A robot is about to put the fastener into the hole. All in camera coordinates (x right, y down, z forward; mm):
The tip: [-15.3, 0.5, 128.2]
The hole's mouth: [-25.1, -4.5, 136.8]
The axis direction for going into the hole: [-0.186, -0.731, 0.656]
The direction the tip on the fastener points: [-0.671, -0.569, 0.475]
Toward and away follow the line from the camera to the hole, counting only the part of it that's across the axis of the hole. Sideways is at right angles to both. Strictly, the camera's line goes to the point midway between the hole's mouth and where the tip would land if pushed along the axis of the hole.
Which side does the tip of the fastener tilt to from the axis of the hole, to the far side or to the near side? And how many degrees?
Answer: 1° to the near side
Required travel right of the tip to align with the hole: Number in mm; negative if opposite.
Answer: -7.8
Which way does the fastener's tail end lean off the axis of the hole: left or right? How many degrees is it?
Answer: 31° right
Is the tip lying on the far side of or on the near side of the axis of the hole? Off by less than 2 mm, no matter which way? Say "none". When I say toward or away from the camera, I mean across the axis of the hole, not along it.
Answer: Near side
